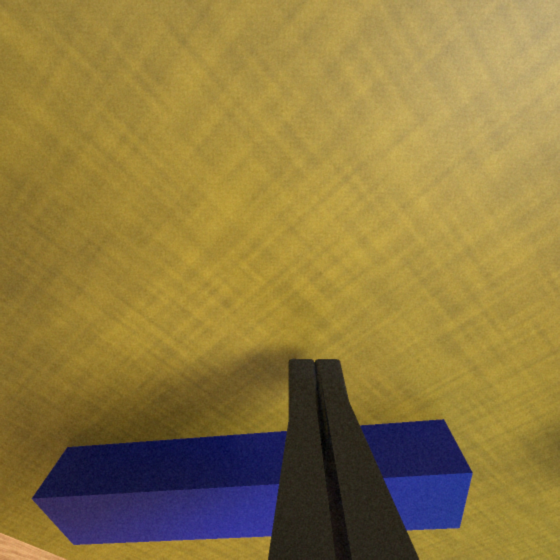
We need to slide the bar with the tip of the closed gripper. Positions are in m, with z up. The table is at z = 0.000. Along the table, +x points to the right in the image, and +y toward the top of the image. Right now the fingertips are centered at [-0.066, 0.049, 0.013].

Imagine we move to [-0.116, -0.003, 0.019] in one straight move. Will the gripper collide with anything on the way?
Yes.

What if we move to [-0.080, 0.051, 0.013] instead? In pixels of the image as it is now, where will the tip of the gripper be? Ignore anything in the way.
[276, 371]

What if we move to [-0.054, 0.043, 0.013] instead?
[343, 386]

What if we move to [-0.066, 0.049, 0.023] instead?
[315, 395]
